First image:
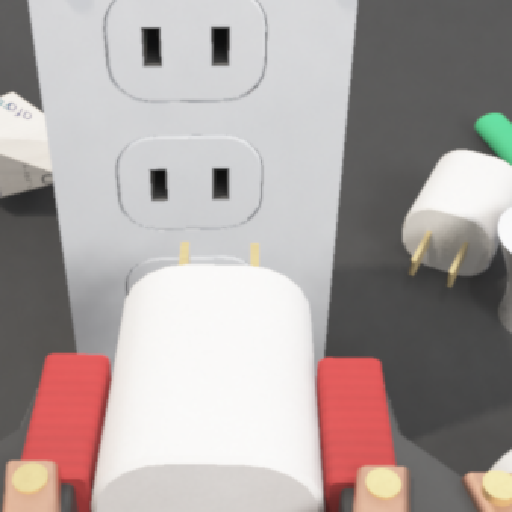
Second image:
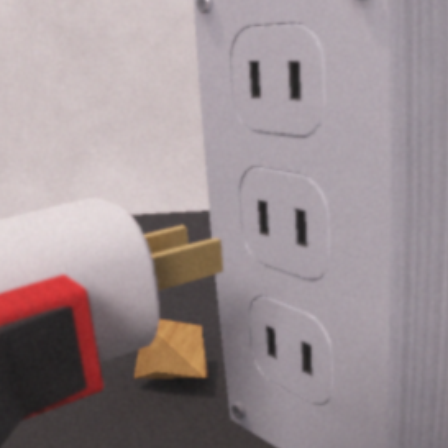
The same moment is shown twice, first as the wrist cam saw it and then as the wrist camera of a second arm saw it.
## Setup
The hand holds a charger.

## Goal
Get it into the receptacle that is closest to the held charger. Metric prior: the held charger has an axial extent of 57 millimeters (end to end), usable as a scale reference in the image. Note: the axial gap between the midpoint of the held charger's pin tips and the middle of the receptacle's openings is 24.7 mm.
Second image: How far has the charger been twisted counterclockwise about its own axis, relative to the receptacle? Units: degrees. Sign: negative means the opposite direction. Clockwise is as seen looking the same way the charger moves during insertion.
0.0
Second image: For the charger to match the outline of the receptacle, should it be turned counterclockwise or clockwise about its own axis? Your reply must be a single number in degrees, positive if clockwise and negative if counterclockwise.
0.0
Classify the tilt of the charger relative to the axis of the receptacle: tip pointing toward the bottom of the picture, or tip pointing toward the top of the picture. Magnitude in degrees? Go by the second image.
Down, 2.3 degrees
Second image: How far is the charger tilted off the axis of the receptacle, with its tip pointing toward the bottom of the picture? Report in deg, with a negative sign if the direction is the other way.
+2.3
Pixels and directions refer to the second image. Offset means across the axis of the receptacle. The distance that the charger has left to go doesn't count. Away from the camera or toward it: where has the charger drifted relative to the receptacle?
Toward it
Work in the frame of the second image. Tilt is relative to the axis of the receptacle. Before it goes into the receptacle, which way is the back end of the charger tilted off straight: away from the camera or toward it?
The back end is tilted 2.8° away from the camera.
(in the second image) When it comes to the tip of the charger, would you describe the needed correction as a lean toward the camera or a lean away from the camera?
Away
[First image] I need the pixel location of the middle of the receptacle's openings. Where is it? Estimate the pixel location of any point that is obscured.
(189, 184)
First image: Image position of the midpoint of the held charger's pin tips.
(220, 254)
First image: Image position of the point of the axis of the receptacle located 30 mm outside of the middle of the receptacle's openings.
(190, 281)
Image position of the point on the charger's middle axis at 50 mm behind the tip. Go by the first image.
(209, 477)
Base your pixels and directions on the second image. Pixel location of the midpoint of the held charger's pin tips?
(203, 247)
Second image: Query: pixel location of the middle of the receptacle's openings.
(281, 222)
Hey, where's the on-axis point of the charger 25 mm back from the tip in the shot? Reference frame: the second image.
(84, 280)
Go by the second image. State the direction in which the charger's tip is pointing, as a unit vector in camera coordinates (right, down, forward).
[0.77, -0.32, 0.55]
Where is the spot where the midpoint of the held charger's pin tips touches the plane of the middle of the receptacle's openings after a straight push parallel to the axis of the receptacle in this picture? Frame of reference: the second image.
(298, 219)
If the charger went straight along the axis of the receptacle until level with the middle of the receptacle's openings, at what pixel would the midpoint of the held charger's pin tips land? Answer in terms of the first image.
(216, 177)
